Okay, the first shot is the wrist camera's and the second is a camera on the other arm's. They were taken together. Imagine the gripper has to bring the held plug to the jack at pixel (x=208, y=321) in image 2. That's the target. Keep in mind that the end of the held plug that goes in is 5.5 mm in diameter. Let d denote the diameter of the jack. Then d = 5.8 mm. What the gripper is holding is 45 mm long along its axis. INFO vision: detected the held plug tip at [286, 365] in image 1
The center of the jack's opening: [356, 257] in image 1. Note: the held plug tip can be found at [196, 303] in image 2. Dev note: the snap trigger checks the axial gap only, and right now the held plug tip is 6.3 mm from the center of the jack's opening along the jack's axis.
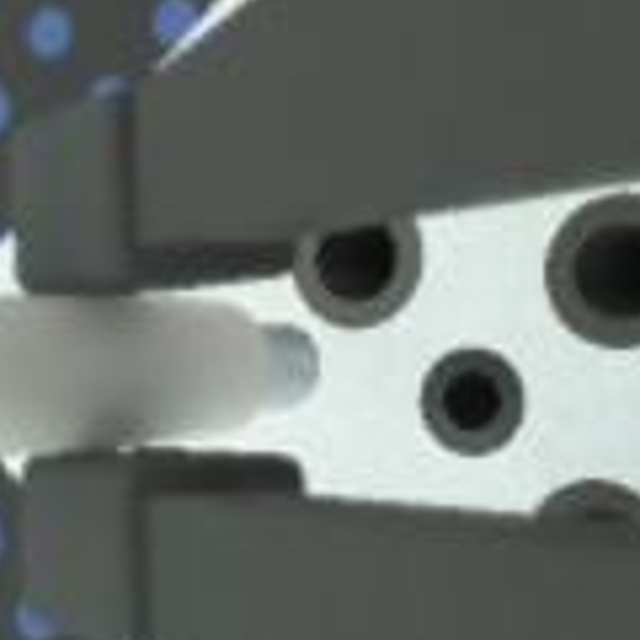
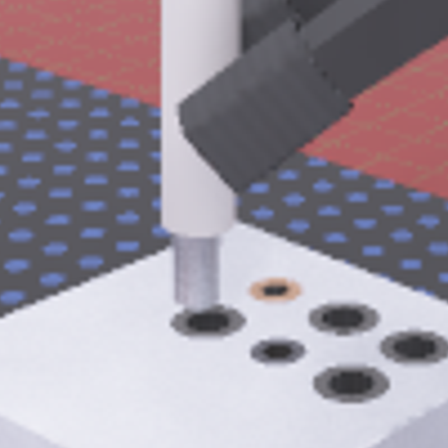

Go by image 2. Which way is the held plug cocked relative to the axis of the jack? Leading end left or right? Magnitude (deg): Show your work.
Leading end at [196, 303]
30 mm back along its center line: [199, 69]
If it were straight, that would be at [180, 68]
The difference has a component of 19.2 px right
At about 9.11 px/mm, that's 19.2 / 9.11 = 2.1 mm
Its tail end leans asin(2.1 / 30) = 4° that way, so its leading end points left
So: Left, 4 deg
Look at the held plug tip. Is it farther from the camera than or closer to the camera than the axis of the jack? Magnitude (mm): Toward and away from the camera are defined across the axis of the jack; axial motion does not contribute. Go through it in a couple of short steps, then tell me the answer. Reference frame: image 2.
Image 2: leading end at [196, 303], jack at [208, 321]
Image 1: leading end at [286, 365], jack at [356, 257]
Let g be the gap along the axis, d the offset away from image 2's camera, and s the offset to the right in image 2
s ≈ -1.3 mm
In image 2 it looks 2.3 mm out along the axis: 0.89 g + 0.46 d = 2.3
In image 1 it looks 7.1 mm across the axis (down is positive): -1.0 d - 0.05 s = 7.1
Solving: g = 6.2 mm, d = -7.0 mm
So: Closer, 7.0 mm
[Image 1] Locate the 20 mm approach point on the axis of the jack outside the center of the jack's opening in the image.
[192, 249]
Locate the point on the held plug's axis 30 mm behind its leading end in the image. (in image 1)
[40, 374]
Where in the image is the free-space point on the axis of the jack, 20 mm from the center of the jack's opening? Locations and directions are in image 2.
[199, 177]
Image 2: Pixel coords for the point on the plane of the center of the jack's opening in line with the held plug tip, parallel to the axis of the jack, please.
[199, 348]
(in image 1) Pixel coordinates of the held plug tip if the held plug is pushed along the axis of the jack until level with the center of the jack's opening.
[334, 365]
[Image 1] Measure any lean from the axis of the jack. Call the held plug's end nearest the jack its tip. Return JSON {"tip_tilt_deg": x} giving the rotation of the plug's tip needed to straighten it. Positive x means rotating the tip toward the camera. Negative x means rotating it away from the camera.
{"tip_tilt_deg": 4}
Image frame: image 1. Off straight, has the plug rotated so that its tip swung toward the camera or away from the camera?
Away from the camera
